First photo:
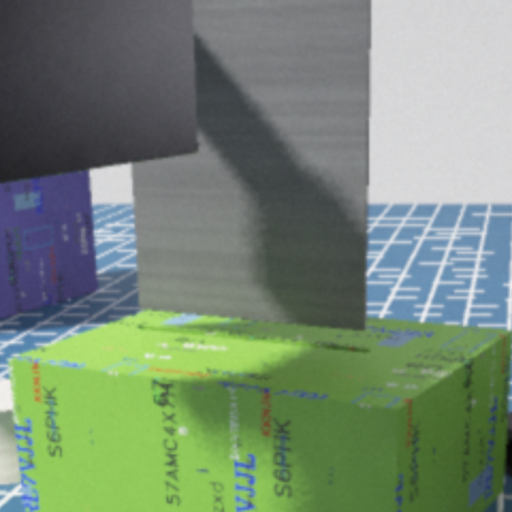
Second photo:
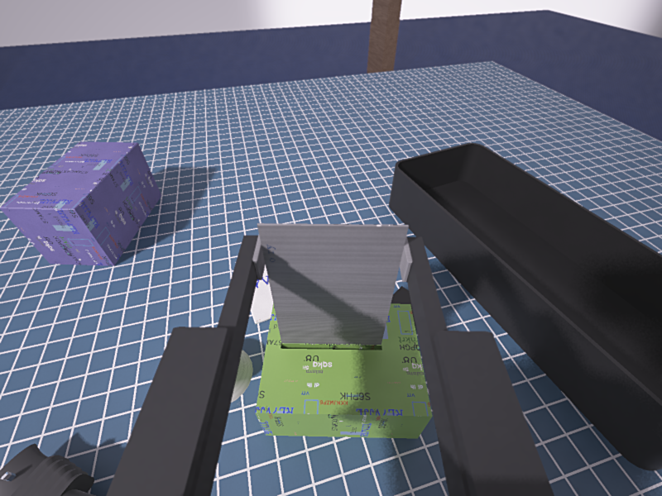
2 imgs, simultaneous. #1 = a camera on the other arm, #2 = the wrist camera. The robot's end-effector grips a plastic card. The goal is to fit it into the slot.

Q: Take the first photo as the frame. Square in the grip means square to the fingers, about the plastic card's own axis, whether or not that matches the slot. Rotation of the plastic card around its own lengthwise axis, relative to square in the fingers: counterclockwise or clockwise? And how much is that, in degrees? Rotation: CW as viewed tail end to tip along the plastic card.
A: 0°
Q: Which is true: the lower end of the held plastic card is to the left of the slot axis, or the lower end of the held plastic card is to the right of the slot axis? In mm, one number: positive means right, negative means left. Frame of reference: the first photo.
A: 0.0
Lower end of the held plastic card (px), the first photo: [247, 319]
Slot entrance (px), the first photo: [247, 338]
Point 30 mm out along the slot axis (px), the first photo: [243, 191]
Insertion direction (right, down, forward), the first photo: [0.03, 0.93, 0.37]
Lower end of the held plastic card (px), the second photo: [331, 343]
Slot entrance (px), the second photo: [331, 347]
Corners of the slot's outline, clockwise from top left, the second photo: [281, 343], [381, 345], [382, 350], [280, 348]
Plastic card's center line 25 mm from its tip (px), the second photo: [331, 318]
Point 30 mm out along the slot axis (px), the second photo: [331, 317]
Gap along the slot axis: 4.0 mm
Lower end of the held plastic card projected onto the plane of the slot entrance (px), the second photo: [331, 347]
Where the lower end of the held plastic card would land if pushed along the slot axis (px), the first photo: [247, 338]
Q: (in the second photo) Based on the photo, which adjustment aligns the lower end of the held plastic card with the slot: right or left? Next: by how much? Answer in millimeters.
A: 0.0 mm
